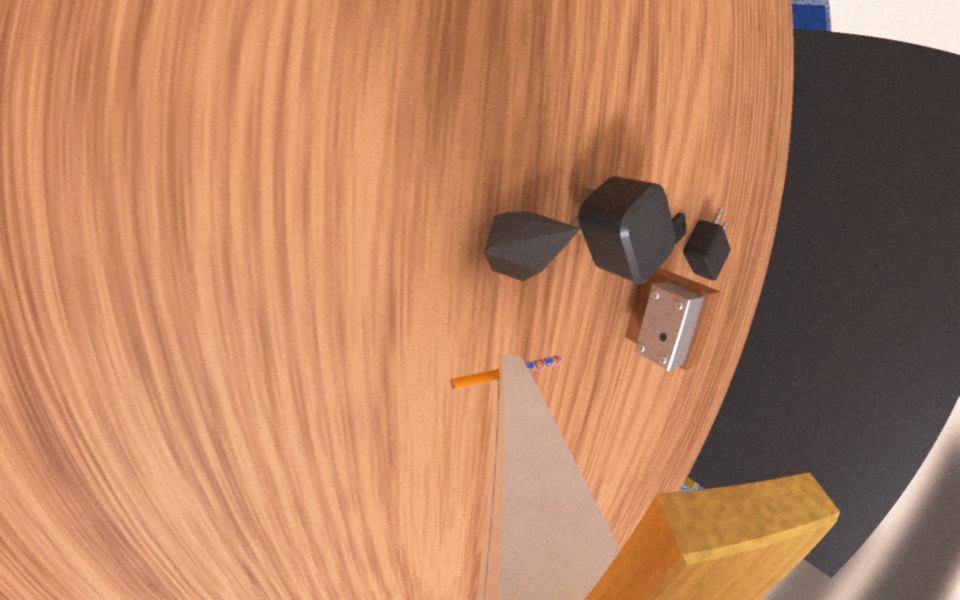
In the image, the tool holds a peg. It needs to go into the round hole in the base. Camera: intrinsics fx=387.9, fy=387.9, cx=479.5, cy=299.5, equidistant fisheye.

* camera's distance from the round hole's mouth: 24.4 cm
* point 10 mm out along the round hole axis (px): (654, 339)
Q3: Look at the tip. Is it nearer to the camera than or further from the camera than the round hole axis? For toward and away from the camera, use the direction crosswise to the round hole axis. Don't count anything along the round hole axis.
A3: nearer
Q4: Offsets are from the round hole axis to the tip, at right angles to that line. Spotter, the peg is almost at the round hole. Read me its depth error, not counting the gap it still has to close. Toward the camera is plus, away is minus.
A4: +2.5 mm
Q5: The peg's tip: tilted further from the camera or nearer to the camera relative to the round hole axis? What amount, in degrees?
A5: 0°
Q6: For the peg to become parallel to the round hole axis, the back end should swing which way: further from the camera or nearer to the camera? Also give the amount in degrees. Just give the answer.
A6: 0°
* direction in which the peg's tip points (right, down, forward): [0.85, -0.09, 0.52]
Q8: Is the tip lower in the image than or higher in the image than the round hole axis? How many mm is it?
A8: higher, 3.2 mm
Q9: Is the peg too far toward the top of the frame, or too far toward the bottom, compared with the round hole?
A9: Too far toward the top
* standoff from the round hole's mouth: 88.8 mm
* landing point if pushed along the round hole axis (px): (664, 330)
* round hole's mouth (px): (662, 337)
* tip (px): (560, 359)
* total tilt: 0°
